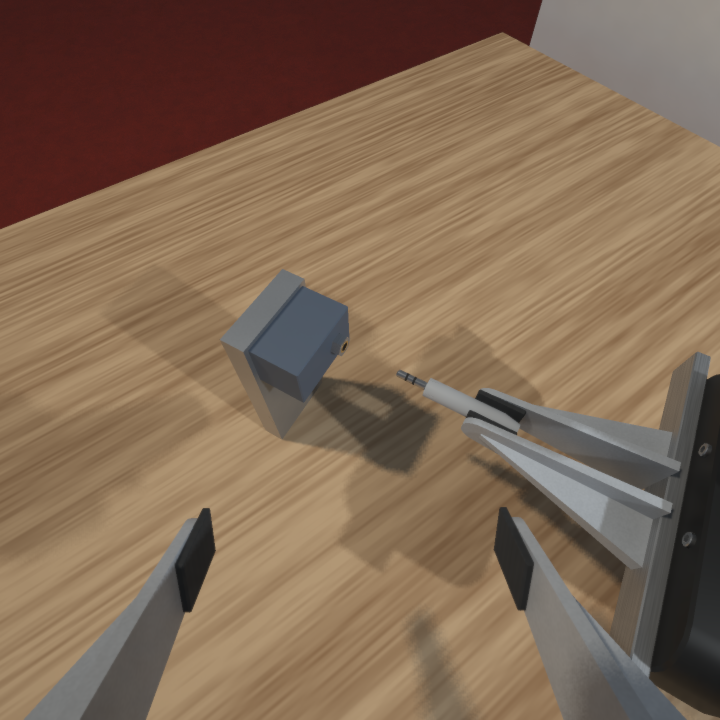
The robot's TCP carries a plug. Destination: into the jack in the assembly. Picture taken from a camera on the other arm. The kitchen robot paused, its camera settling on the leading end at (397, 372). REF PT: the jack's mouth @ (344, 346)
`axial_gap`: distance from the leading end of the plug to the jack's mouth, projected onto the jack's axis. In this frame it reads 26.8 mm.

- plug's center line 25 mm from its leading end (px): (450, 398)
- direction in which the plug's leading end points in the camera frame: [-0.87, -0.42, 0.26]
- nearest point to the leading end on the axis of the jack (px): (397, 372)
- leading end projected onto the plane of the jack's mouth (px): (344, 346)
